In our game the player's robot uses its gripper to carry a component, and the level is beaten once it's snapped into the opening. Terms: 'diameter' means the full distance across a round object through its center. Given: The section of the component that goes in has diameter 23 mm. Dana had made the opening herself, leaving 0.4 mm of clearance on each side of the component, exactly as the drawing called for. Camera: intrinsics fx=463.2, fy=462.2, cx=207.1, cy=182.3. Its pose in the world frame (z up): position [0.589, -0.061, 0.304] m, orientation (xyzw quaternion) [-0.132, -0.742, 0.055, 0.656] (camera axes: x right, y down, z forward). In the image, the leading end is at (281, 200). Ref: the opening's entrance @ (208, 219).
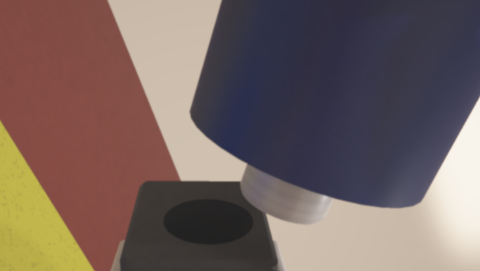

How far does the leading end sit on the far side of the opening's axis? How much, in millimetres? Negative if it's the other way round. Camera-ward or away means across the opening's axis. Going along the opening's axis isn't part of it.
-0.2
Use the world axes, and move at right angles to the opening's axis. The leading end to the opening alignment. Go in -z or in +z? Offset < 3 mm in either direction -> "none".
-z
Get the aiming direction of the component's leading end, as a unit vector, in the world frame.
[-0.27, 0.79, -0.55]
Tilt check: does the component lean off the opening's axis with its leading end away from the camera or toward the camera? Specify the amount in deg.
2° toward
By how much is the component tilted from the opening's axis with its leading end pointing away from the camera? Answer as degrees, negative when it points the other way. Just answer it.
-2
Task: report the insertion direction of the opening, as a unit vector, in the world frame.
[-0.31, 0.90, -0.30]
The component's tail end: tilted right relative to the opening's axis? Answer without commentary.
Yes
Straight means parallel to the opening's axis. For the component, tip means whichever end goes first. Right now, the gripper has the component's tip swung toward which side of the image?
Left
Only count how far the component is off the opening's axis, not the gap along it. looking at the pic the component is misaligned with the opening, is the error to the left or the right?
to the right
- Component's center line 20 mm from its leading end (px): (311, 129)
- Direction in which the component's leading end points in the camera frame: [-0.28, 0.87, 0.41]
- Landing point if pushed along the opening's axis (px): (279, 224)
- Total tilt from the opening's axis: 16°
